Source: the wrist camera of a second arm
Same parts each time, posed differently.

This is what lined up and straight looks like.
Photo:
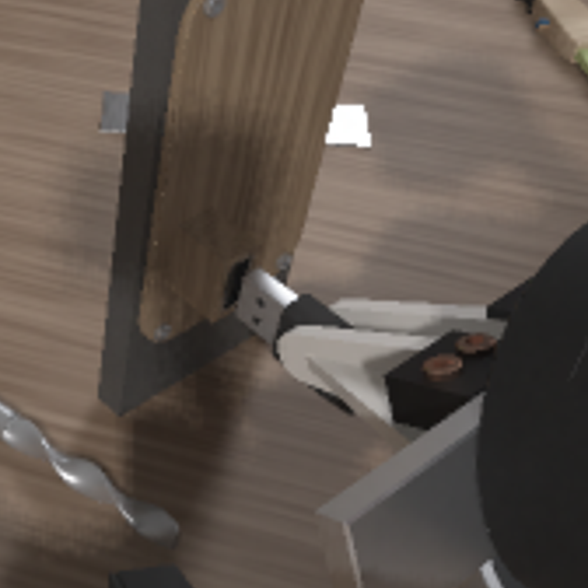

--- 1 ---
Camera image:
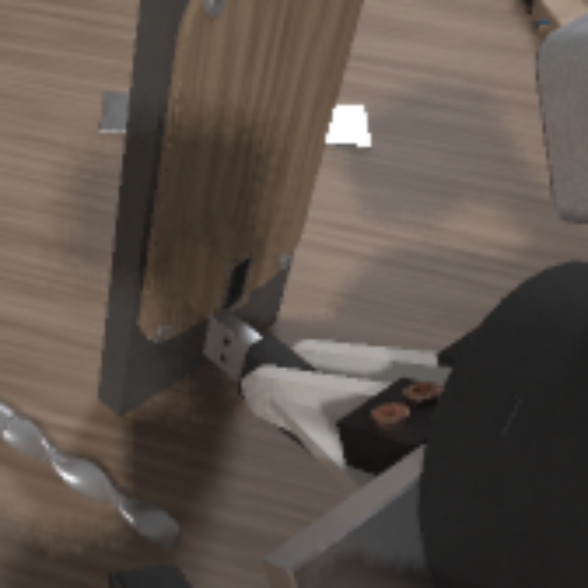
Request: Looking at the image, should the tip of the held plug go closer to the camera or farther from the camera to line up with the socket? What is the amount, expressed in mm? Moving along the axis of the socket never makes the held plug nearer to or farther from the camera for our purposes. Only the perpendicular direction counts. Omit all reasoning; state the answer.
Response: Closer, 5.9 mm
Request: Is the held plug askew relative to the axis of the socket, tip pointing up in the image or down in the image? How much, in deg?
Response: 0 degrees
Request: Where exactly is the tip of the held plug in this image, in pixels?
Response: (213, 330)
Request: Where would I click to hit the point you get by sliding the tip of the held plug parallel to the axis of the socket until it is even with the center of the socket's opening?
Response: (213, 329)

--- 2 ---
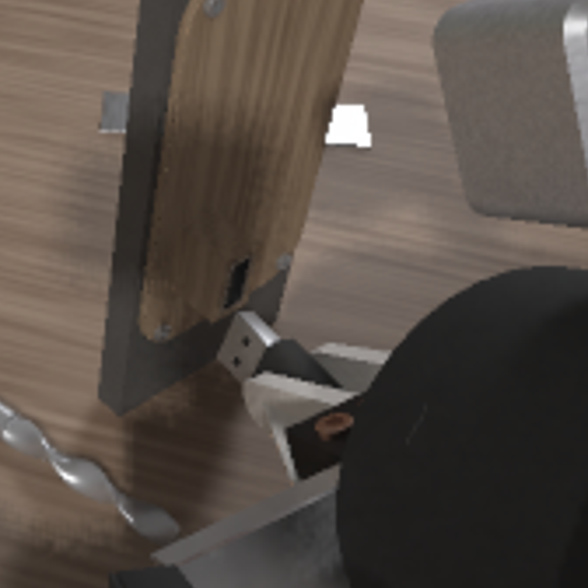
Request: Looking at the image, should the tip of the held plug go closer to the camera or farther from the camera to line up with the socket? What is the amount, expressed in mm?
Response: Farther, 0.5 mm
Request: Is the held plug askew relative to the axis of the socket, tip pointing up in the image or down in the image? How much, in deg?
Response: Up, 6 degrees
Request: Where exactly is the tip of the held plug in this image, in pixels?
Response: (234, 333)
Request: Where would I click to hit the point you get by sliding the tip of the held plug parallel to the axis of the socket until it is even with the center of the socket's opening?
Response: (209, 313)
